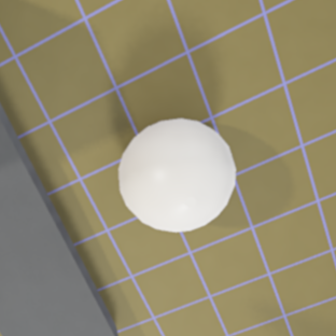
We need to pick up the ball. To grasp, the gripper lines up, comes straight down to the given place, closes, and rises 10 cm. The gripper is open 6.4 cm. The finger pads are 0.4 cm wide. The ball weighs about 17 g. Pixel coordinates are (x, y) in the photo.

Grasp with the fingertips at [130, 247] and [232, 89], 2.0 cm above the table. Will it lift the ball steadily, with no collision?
Yes
